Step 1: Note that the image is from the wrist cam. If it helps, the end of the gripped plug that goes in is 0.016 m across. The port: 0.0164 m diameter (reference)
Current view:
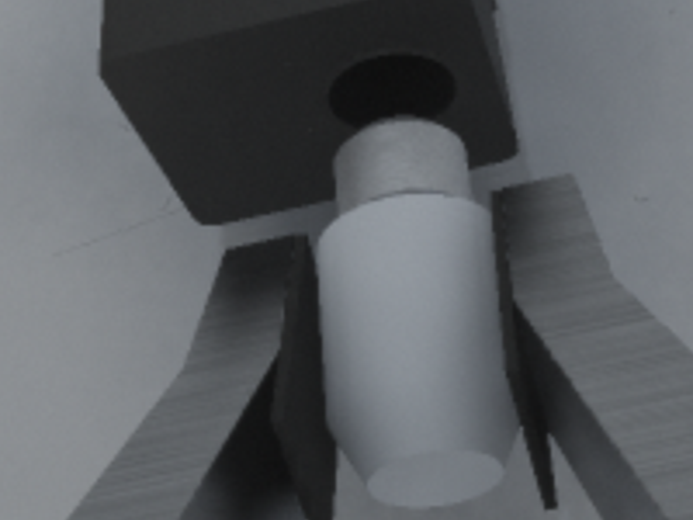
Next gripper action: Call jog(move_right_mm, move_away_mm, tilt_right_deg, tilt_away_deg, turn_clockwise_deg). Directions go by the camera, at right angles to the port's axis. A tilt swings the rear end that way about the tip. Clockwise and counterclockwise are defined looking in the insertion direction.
jog(0.0, 0.0, 0, 0, 0)
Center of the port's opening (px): (392, 94)
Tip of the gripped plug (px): (398, 143)
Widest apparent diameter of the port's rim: 129 px
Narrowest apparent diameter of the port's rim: 77 px
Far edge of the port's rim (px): (396, 131)
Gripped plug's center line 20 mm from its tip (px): (414, 293)
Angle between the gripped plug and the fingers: 25.8 deg
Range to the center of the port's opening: 18.2 cm
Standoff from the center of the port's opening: 7 mm
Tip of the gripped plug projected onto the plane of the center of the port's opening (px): (392, 94)
